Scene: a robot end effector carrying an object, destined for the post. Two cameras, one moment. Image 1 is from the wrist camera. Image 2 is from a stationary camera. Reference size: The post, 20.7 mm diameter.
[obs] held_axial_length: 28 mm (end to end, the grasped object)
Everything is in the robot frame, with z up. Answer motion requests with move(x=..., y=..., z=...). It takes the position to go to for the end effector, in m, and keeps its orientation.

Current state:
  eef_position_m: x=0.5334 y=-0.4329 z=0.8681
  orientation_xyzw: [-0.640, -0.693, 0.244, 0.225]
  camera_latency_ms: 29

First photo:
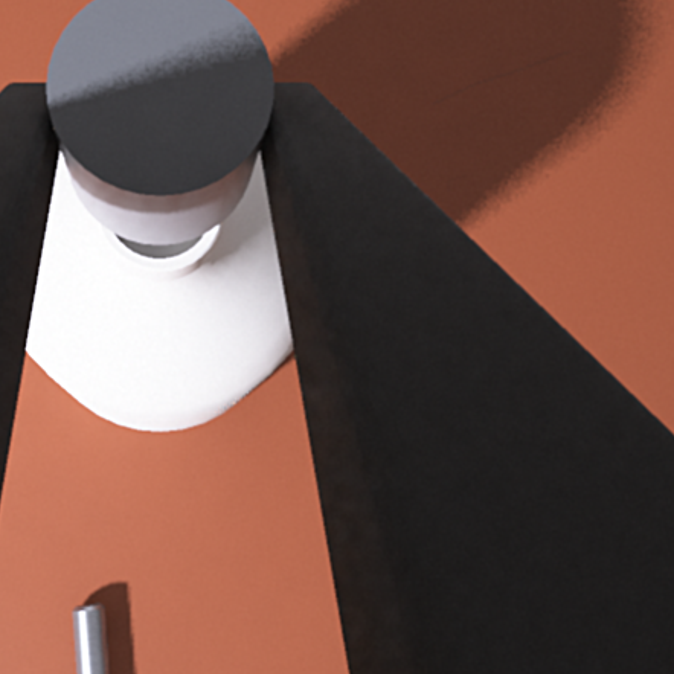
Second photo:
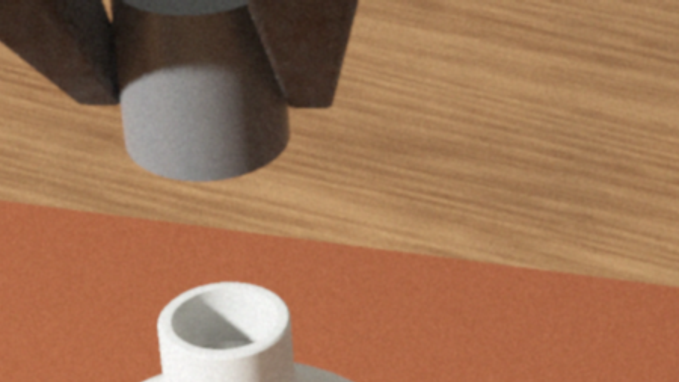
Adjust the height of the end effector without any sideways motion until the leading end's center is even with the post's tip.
move(x=0.5334, y=-0.4329, z=0.8347)
